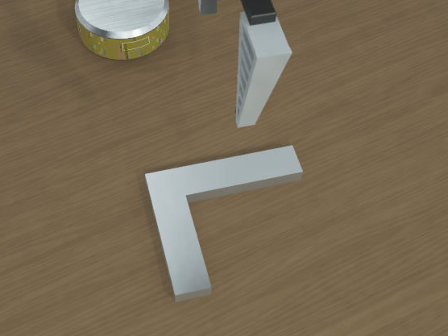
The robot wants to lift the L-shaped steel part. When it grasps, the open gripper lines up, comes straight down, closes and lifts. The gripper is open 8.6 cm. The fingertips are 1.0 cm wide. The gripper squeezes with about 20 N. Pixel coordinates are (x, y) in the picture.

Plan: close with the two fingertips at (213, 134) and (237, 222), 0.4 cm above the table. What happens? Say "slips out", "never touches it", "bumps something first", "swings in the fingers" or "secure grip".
secure grip
